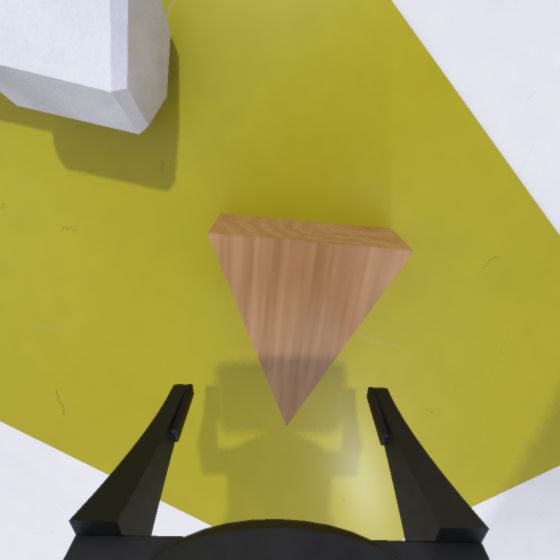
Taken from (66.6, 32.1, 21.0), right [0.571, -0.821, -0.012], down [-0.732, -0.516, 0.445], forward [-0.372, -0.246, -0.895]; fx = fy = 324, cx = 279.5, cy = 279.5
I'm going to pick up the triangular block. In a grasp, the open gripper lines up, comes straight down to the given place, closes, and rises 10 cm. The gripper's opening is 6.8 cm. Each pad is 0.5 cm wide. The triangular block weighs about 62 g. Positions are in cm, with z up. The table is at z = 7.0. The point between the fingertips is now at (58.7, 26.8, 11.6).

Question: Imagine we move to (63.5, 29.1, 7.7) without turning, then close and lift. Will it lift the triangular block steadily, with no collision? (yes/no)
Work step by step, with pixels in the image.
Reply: Open fingertips: (221, 230) and (380, 232)
Their height above the table: 0.7 cm
Way in: a finger hits the triangular block at (394, 255).
Answer: no

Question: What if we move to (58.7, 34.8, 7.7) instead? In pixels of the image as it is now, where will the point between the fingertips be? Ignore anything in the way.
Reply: (130, 244)

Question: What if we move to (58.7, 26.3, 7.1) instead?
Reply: (288, 329)
